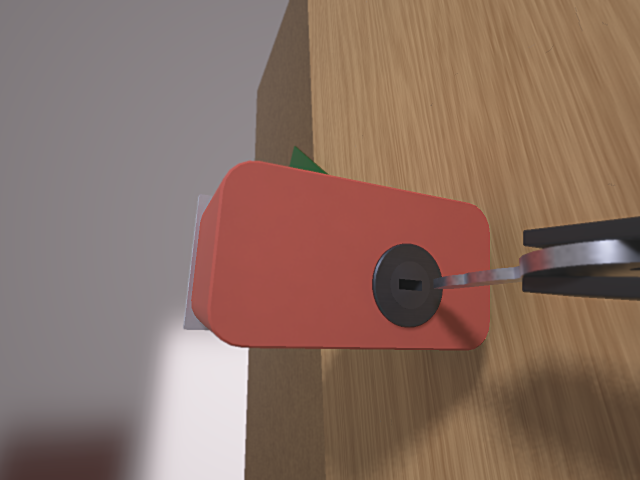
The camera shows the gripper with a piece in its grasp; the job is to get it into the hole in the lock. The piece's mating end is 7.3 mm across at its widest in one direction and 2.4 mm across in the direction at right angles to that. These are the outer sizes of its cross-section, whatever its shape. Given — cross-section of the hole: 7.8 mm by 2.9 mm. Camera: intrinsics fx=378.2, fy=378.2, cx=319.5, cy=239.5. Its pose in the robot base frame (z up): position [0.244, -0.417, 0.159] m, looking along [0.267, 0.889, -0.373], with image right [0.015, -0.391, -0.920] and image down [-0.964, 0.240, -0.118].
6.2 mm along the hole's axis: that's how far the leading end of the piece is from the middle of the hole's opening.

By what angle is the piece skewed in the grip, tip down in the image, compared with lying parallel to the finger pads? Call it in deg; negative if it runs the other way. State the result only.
7
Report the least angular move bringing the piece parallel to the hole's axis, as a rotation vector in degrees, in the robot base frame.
[-5, 1, -5]
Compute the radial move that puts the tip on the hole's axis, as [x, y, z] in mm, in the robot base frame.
[-0.5, 0.1, 3.9]
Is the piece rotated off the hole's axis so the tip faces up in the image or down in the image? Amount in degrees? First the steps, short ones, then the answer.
Tip at (436, 284)
30 mm back along its center line: (545, 270)
If it were straight, that would be at (538, 283)
The difference has a component of 13.1 px up in the image
At about 5.08 px/mm, that's 13.1 / 5.08 = 2.6 mm
Its rear end leans asin(2.6 / 30) = 5° that way, so its tip points down in the image
So: down, 5 deg
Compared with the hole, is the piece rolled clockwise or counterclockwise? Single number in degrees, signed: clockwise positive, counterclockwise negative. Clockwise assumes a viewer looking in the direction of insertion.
0
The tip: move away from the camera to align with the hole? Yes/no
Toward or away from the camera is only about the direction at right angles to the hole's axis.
no
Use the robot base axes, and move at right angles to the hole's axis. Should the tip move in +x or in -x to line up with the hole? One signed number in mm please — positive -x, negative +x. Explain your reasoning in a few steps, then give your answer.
Move down in the image ≈ 0.2 mm, along [-0.99, 0.13, -0.08]
Move away from the camera ≈ -3.9 mm, along [0.08, -0.01, -1.00]
x: 0.2 × -0.99 + -3.9 × 0.08 = -0.5 mm
So: 0.5
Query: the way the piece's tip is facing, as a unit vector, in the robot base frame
[0.04, 1.00, 0.08]
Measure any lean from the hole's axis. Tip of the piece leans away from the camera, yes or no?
No
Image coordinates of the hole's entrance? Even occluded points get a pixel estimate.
(410, 284)
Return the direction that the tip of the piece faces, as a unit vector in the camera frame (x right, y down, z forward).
[-0.46, 0.19, 0.86]
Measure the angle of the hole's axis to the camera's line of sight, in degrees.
36 deg
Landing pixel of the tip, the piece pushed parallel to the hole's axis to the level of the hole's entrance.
(421, 284)
